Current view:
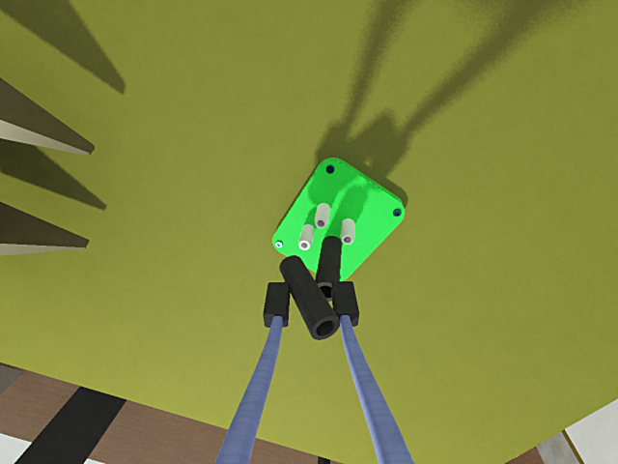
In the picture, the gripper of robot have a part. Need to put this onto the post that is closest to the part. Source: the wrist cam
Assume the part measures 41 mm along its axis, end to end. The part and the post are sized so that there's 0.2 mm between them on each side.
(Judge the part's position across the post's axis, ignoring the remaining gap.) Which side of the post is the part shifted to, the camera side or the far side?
The far side, 3.1 mm.
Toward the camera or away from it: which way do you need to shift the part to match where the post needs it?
Toward
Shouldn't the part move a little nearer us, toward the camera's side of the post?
Yes
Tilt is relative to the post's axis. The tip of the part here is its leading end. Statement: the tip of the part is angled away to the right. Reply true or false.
false
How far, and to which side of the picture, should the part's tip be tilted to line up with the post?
28.7° to the right
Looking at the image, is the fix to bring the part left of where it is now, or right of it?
The fix is to bring it right.
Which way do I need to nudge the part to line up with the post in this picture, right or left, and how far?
Right, 3.6 mm
